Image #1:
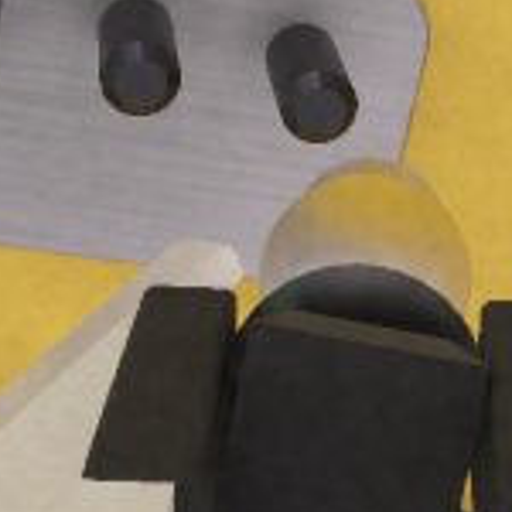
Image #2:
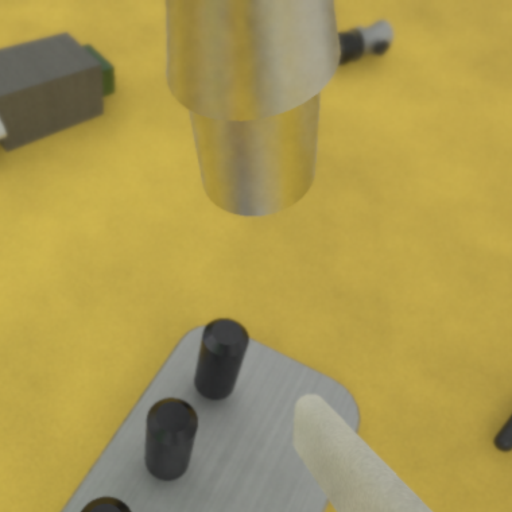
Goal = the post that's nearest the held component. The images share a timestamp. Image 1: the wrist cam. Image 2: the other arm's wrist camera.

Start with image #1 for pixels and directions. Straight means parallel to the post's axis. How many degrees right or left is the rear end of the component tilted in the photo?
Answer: 6° left.

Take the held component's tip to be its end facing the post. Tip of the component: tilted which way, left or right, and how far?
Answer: 6° to the right

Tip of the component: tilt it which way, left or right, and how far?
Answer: 6° to the left

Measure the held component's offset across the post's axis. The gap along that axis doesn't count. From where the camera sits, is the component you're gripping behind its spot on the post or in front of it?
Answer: In front

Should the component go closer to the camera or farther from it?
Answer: Farther

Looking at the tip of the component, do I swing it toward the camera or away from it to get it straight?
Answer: Toward
